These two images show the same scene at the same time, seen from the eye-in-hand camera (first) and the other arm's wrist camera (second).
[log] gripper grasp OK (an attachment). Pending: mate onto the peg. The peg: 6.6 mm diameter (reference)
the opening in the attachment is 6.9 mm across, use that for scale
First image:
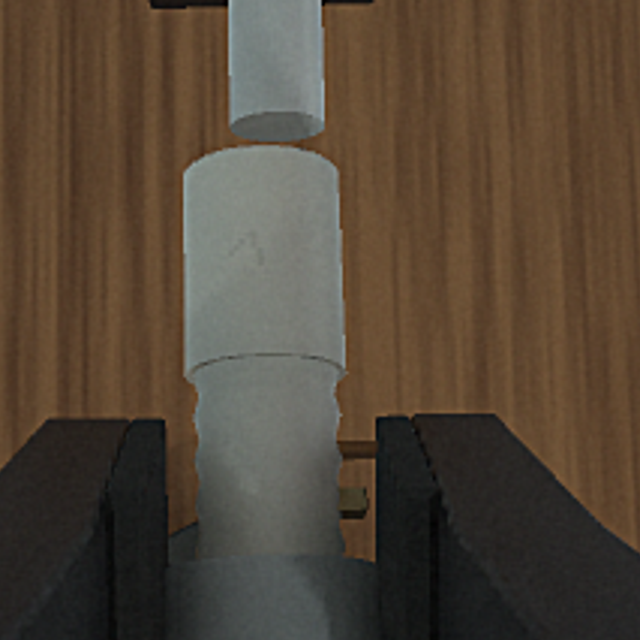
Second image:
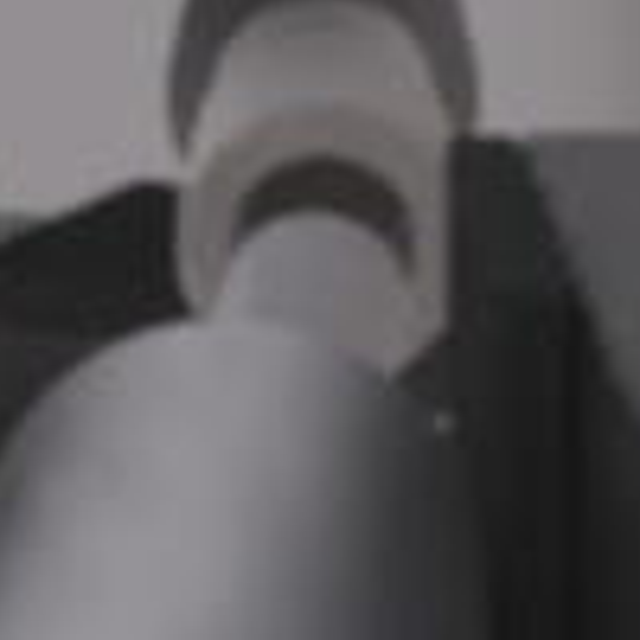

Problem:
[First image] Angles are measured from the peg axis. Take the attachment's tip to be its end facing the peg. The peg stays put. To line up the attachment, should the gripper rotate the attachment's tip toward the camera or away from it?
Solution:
Rotate the tip 5° toward the camera.

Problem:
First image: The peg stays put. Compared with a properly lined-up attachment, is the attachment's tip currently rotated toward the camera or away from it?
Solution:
The tip is rotated 5° away from the camera.

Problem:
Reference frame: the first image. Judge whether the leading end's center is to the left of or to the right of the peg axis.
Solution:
Left

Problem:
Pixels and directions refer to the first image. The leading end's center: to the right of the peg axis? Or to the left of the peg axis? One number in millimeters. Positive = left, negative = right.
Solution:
1.2

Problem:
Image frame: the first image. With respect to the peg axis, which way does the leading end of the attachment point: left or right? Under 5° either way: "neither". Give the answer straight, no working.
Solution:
neither

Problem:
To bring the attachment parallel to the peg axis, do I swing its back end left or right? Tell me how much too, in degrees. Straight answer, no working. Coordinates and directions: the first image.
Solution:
0°
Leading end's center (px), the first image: [260, 173]
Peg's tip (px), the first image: [277, 127]
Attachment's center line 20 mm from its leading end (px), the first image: [268, 458]
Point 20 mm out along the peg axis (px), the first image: [283, 412]
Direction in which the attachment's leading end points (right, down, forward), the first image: [-0.02, -0.95, 0.31]
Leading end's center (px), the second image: [323, 246]
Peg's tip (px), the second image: [316, 303]
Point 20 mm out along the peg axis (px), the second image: [355, 174]
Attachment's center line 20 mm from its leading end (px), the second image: [322, 131]
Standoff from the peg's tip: 3.3 mm
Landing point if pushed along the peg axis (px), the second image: [315, 270]
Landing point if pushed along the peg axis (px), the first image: [259, 127]

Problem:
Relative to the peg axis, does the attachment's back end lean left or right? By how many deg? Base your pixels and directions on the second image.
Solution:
4° left

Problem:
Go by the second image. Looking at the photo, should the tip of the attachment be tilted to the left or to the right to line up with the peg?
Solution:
To the left.
